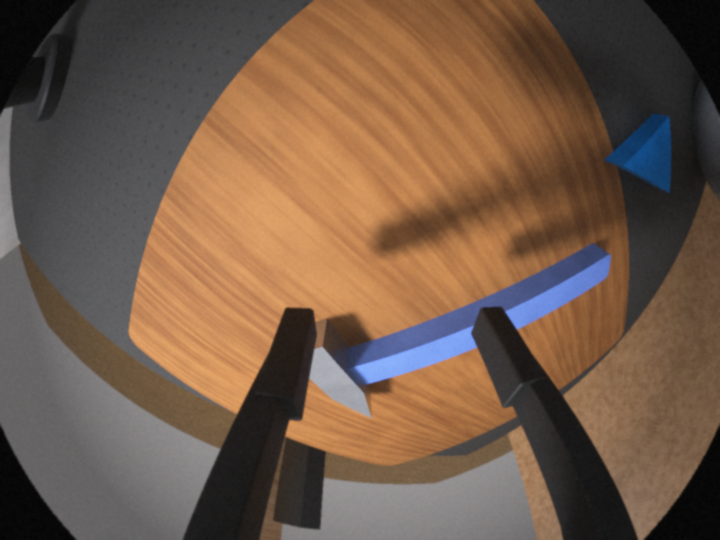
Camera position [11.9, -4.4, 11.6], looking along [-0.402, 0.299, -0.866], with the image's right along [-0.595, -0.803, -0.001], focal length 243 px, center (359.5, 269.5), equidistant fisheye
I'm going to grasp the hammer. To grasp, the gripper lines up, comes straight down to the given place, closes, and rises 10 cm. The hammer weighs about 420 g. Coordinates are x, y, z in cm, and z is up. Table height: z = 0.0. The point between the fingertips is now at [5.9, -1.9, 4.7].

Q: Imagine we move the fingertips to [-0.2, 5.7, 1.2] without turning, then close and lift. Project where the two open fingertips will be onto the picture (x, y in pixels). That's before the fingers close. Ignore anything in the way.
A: [305, 380] and [389, 382]

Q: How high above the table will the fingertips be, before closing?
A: 1.2 cm

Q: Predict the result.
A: It's held firmly, and lifts cleanly.

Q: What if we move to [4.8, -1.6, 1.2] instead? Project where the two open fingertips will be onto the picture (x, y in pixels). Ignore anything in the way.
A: [336, 292] and [454, 293]

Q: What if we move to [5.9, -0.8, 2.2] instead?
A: [307, 296] and [437, 297]

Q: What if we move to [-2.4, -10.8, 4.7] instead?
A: [555, 330] and [611, 318]

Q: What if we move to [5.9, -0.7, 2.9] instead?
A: [303, 306] and [438, 307]

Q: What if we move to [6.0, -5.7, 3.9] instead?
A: [397, 255] and [538, 260]

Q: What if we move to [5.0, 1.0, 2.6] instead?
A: [293, 328] and [416, 330]

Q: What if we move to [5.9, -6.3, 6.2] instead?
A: [429, 288] and [580, 285]

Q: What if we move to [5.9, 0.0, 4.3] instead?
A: [286, 334] and [433, 335]
